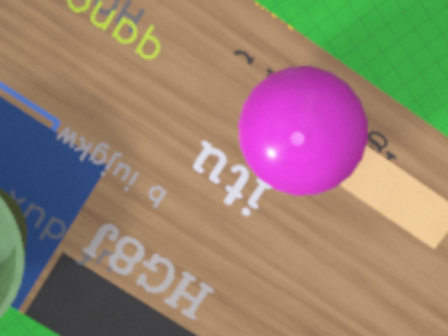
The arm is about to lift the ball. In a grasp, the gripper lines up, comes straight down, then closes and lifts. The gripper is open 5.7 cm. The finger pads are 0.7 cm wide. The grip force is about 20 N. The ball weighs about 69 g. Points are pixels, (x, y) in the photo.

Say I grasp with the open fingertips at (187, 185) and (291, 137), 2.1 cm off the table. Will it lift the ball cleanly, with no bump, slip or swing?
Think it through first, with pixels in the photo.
Way in: a finger hits the ball at (285, 145).
Answer: No.
